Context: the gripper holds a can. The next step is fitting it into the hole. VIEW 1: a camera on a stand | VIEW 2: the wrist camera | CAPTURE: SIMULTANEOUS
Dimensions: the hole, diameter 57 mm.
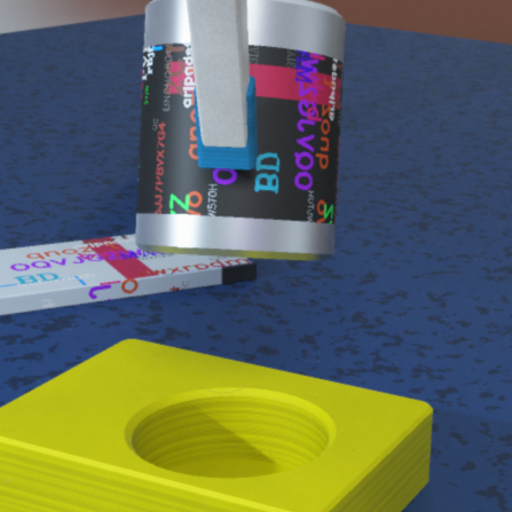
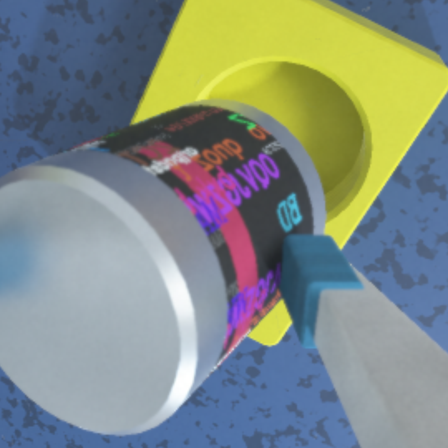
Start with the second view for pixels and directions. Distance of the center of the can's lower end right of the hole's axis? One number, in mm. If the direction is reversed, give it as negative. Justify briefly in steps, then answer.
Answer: Leading end at (225, 202), hole at (273, 150)
Gap along the axis ≈ 50.3 mm
Pushed straight in, it lands at (249, 148)
Its miss has a component of 23.7 px left
Scale that way ≈ 3.07 px/mm
Offset = 23.7 / 3.07 = 7.7 mm
=> -7.7
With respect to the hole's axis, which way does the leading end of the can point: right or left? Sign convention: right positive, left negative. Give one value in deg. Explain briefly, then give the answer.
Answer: Leading end at (225, 202)
50 mm back along its center line: (119, 272)
If it were straight, that would be at (187, 289)
The difference has a component of 70.3 px left
At about 4.83 px/mm, that's 70.3 / 4.83 = 14.6 mm
Its rear end leans asin(14.6 / 50) = 17° that way, so its leading end points right
=> +17
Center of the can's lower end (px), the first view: (235, 256)
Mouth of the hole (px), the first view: (231, 429)
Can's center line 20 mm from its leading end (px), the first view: (238, 185)
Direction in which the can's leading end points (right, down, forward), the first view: [-0.05, 1.00, 0.04]
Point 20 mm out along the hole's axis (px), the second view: (267, 169)
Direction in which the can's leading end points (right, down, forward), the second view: [0.55, -0.33, 0.77]
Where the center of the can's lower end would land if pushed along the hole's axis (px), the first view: (234, 417)
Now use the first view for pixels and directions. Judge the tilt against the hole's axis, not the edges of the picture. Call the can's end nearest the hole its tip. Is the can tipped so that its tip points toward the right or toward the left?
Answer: Its tip points toward the left.
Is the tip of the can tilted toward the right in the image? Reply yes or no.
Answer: no
